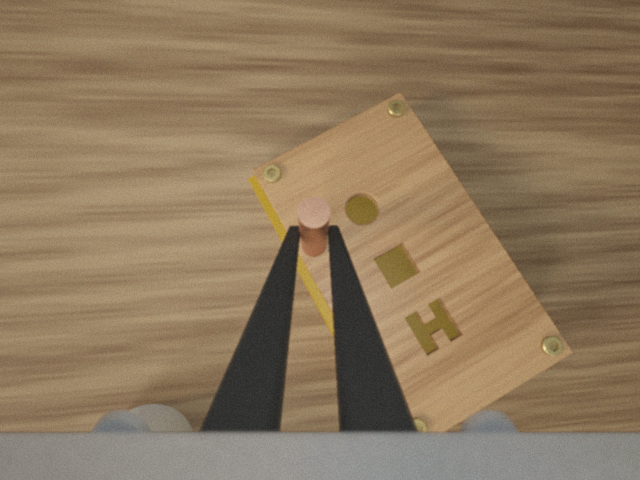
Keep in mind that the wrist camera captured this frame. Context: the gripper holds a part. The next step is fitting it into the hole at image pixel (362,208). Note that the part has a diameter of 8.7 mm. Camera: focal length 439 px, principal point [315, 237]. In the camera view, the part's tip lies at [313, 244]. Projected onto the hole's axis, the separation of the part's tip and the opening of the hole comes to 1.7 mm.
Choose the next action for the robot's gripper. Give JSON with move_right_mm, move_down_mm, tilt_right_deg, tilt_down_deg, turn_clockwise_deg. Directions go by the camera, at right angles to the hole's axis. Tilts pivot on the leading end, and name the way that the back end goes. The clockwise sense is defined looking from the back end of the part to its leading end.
{"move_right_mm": 17.2, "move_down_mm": -13.5, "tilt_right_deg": -1, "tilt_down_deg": 2, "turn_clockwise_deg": 0}
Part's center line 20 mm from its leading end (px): [313, 229]
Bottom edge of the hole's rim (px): [362, 223]
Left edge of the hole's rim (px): [346, 208]
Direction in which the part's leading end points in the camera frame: [0.00, 0.25, 0.97]
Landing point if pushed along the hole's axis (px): [314, 245]
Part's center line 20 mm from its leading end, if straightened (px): [313, 231]
